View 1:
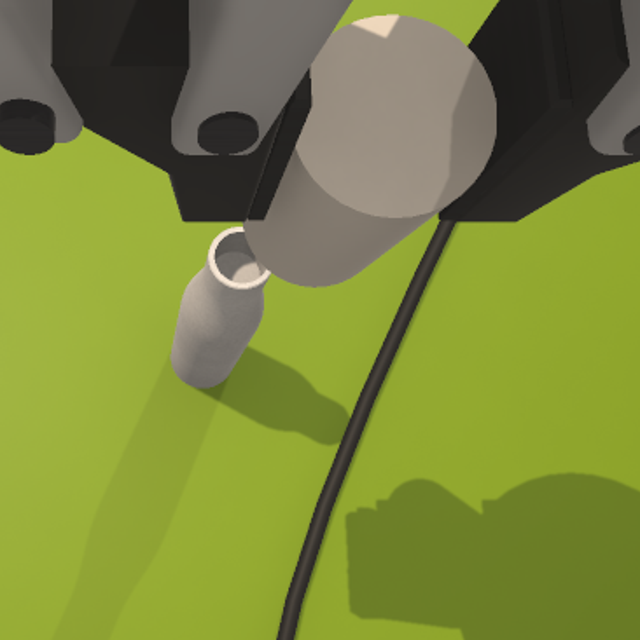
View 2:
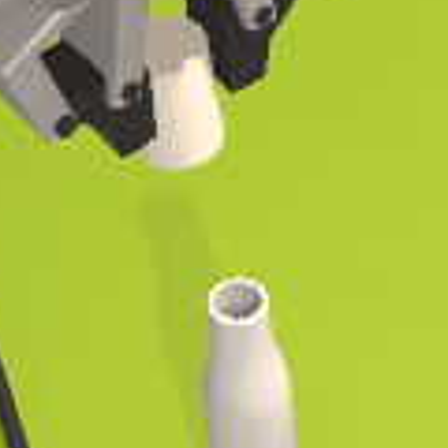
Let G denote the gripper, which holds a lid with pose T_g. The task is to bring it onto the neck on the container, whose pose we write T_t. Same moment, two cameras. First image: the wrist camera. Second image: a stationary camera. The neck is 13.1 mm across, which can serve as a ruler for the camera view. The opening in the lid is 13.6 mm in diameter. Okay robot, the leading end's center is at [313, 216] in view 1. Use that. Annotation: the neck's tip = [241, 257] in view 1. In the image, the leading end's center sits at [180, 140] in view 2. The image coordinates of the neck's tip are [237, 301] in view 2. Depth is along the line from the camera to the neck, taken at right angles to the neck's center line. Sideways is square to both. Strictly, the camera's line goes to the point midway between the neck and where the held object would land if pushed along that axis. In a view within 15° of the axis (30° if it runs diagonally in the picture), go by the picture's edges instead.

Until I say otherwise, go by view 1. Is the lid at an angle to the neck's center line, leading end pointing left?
Yes
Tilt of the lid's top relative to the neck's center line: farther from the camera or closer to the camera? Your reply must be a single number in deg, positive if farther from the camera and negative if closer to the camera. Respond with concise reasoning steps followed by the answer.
Leading end at [313, 216]
20 mm back along its center line: [373, 141]
If it were straight, that would be at [371, 116]
The difference has a component of 20.5 px closer to the camera
At about 9.35 px/mm, that's 20.5 / 9.35 = 2.2 mm
Its top leans asin(2.2 / 20) = 6° that way, so its leading end points farther from the camera
So: -6
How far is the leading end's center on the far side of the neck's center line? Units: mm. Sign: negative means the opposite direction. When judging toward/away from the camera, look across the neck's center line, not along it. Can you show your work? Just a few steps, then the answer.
View 1: leading end at [313, 216], neck at [241, 257]
View 2: leading end at [180, 140], neck at [237, 301]
Let g be the gap along the axis, d the offset away from view 1's camera, and s the offset to the right in view 1
s ≈ 7.3 mm
In view 1 it looks 7.7 mm out along the axis: 0.43 g + 0.9 d - 0.06 s = 7.7
In view 2 it looks 33.7 mm out along the axis: 0.66 g - 0.75 d - 0.09 s = 33.7
Solving: g = 40.4 mm, d = -10.3 mm
So: -10.3
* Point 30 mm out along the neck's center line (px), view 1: [275, 172]
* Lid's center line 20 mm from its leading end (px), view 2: [164, 64]
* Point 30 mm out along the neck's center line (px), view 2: [228, 205]
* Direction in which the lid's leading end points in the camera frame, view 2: [0.13, 0.63, 0.77]
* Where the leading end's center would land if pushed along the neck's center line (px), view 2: [195, 271]
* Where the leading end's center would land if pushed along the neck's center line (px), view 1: [254, 318]
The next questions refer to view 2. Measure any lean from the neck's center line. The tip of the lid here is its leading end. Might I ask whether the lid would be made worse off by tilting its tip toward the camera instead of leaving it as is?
Yes
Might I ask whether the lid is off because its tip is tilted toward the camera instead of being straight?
Yes
